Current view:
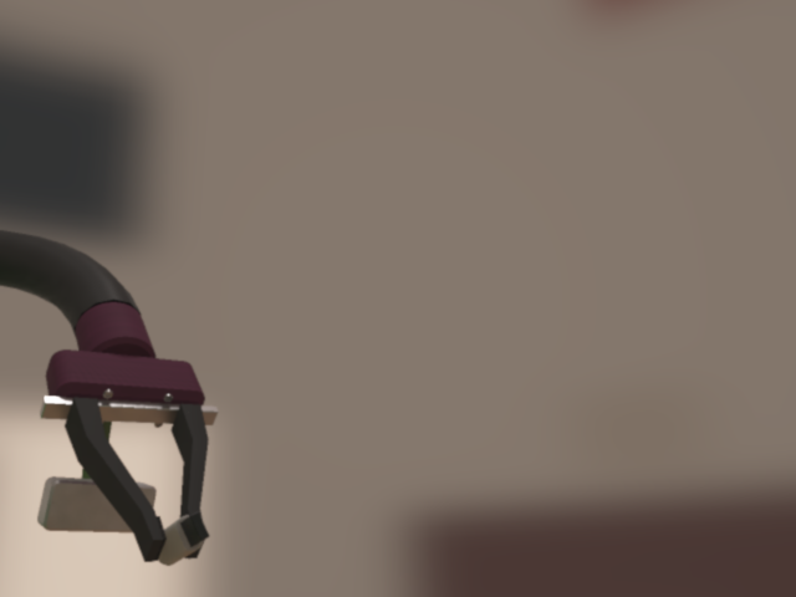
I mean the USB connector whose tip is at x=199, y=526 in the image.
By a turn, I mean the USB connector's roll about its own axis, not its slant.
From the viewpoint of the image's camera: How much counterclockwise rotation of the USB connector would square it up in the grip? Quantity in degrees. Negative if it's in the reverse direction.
-22.5
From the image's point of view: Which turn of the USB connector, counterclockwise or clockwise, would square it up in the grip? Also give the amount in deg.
Clockwise, 22.5°
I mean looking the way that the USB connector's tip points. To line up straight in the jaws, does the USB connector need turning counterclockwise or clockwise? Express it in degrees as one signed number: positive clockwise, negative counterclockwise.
-22.5
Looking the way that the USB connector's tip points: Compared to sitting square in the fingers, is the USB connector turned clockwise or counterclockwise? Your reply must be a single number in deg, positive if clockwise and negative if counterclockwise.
22.5
